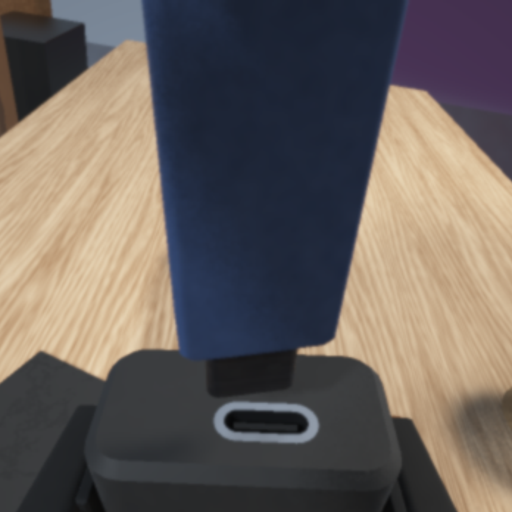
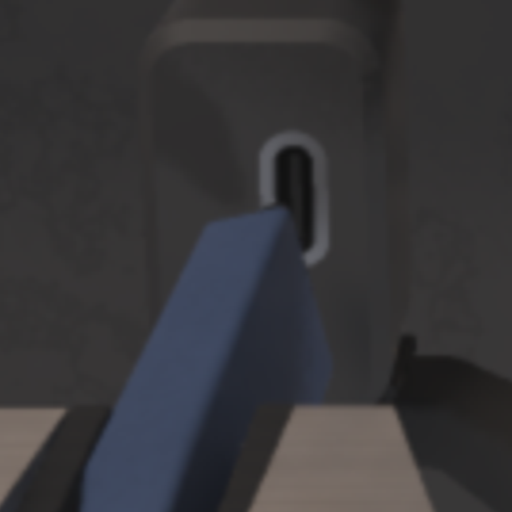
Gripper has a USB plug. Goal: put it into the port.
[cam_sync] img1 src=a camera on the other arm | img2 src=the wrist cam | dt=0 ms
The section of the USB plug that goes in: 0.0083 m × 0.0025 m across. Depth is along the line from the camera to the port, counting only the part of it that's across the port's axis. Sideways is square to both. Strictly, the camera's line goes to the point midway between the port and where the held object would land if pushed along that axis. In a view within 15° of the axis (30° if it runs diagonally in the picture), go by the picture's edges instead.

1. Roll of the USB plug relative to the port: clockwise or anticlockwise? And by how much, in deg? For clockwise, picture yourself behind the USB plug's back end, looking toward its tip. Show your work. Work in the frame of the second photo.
Across its tip, its midline runs from (269, 258) to (303, 251)
Matched to the port, that would run from (269, 254) to (303, 254)
So it's rolled about 13° anticlockwise
=> Anticlockwise, 13°
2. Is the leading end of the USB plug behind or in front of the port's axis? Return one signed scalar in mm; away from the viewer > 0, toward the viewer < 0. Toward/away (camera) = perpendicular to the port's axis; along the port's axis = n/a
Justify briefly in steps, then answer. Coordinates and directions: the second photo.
The second photo: tip at (286, 254), port at (294, 200)
The first photo: tip at (250, 385), port at (266, 422)
Let g be the gap along the axis, d the offset away from the second photo's camera, and s the offset to the right in the second photo
s ≈ 1.0 mm
In the second photo it looks 3.8 mm out along the axis: 0.41 g + 0.91 d - 0.01 s = 3.8
In the first photo it looks 3.2 mm out along the axis: 0.62 g + 0.24 d - 0.75 s = 3.2
Solving: g = 5.8 mm, d = 1.6 mm
=> 1.6
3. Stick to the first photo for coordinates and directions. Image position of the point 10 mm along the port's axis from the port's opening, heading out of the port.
(272, 352)
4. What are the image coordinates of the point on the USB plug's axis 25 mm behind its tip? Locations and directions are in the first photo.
(264, 88)
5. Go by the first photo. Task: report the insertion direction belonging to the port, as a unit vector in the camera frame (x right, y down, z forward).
[-0.01, 0.72, 0.69]
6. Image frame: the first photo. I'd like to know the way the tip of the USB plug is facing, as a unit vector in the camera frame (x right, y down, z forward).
[-0.01, 0.72, 0.69]
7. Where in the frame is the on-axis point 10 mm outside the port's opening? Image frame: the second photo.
(271, 255)
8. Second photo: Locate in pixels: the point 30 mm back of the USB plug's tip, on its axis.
(203, 463)
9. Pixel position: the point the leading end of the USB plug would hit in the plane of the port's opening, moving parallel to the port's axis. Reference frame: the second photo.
(299, 223)
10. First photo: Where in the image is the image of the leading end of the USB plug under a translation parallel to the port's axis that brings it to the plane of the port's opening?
(248, 423)
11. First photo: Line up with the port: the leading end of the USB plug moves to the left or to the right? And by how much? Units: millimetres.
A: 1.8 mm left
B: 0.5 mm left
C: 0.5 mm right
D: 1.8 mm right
D
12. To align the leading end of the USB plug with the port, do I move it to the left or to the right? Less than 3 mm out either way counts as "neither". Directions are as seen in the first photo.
neither
